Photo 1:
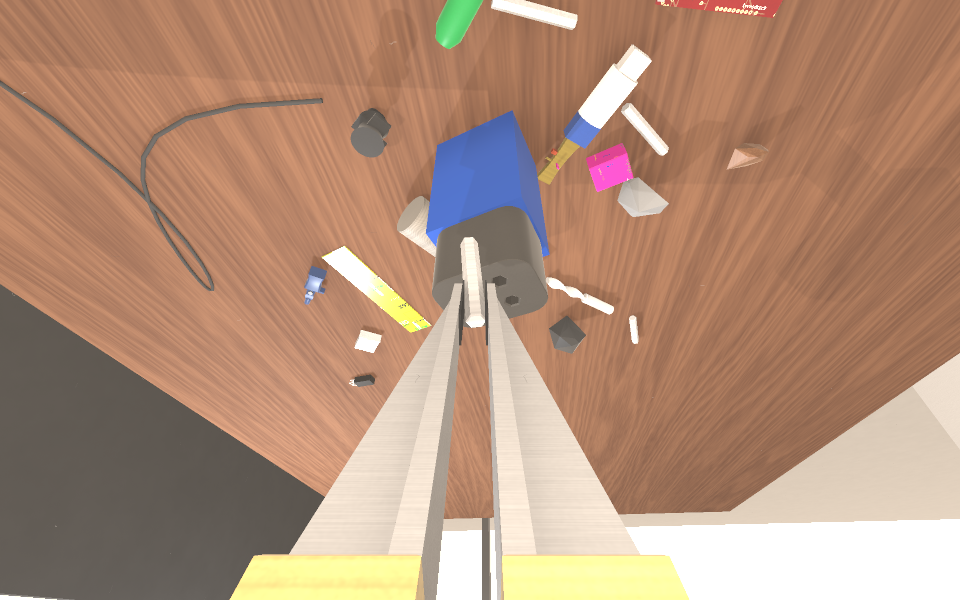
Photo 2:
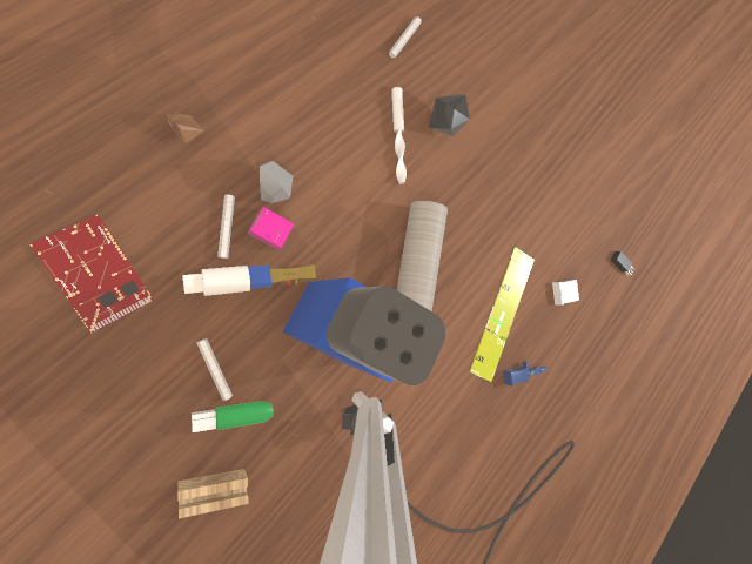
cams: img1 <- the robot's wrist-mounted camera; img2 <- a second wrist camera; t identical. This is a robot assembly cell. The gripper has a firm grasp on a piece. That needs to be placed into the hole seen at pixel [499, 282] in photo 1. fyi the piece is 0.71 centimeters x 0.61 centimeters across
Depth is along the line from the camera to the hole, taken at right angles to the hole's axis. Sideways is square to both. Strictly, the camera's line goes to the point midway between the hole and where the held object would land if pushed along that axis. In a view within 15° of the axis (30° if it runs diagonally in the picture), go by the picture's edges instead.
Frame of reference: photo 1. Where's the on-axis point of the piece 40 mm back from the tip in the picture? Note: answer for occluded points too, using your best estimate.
x=475, y=311
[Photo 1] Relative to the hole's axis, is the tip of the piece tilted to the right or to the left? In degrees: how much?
left, 4.4°
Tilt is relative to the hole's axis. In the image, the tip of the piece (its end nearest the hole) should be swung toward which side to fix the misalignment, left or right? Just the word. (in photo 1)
right
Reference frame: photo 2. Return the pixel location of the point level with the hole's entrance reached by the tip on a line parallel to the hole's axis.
x=357, y=397
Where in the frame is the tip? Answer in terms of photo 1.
x=469, y=243
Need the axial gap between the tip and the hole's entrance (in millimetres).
1.7 mm
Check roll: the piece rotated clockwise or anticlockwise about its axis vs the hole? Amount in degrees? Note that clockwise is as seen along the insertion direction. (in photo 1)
clockwise, 23.4°
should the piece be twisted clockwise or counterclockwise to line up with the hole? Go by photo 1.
counterclockwise
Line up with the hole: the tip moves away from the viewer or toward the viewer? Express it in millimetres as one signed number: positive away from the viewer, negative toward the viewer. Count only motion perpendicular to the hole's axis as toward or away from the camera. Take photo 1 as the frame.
25.7
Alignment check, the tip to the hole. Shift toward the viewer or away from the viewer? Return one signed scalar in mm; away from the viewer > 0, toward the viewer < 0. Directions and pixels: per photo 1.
25.7
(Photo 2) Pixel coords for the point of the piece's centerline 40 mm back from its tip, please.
x=382, y=422
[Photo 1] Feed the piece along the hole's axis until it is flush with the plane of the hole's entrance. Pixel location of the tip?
x=469, y=240
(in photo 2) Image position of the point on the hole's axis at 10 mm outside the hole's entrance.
x=389, y=345
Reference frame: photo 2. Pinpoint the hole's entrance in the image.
x=380, y=343
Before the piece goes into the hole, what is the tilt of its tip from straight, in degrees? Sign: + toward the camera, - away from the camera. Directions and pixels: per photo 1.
-7.3°
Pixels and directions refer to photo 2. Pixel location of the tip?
x=358, y=398
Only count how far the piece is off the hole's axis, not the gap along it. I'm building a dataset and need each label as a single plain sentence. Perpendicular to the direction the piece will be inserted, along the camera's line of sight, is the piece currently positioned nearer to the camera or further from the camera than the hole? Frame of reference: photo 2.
It is positioned nearer to the camera.
